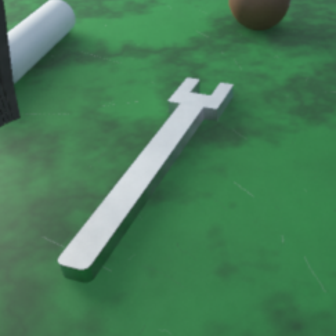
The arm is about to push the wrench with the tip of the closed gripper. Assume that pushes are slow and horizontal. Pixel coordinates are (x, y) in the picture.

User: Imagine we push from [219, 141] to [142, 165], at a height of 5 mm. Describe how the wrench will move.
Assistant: It slides, and turns clockwise by about 10° (seen from above).
